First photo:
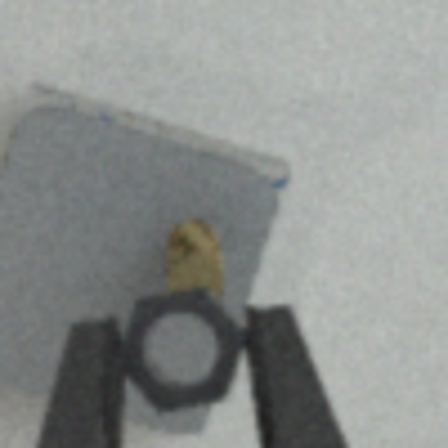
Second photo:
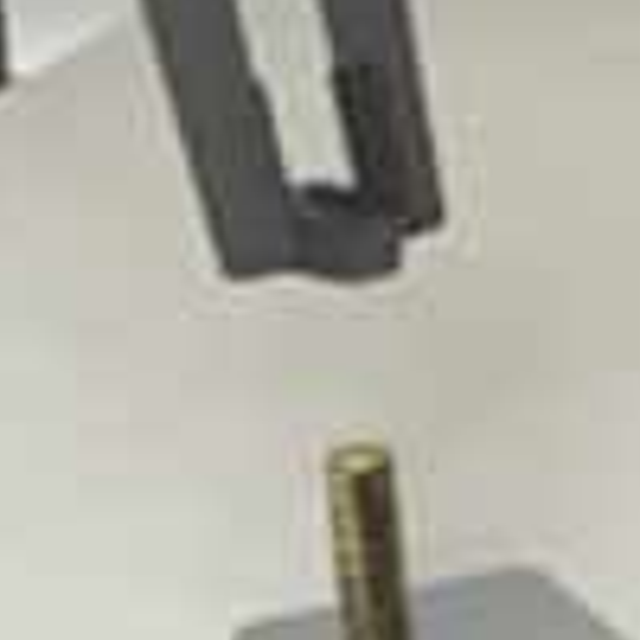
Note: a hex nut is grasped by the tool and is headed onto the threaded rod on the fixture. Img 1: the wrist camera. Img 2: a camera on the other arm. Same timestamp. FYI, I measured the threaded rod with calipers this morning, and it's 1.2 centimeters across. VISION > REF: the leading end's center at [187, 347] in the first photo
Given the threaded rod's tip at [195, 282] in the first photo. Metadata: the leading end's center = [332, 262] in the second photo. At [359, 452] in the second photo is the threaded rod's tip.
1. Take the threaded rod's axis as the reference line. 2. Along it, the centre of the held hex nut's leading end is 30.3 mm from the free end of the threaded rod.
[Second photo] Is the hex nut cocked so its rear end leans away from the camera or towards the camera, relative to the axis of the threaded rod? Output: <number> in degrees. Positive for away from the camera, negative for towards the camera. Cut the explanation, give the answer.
-6
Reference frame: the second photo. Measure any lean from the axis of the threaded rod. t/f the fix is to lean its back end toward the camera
false
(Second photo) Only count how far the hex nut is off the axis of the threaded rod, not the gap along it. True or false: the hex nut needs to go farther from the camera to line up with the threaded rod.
False
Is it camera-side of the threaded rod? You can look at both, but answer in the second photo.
No.
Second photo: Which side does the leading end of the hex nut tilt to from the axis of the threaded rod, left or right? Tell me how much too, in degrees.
Left, 13 degrees
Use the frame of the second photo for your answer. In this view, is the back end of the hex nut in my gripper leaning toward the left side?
No
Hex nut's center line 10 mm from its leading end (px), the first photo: [180, 350]
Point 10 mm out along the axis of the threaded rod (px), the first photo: [196, 293]
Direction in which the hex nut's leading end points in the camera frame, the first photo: [0.14, -0.02, 0.99]
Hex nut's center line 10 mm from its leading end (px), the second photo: [340, 202]
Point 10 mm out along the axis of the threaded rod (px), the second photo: [353, 393]
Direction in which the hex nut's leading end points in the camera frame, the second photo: [-0.14, 0.96, 0.23]
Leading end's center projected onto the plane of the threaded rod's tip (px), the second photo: [349, 443]
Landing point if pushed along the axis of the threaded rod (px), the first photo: [185, 308]
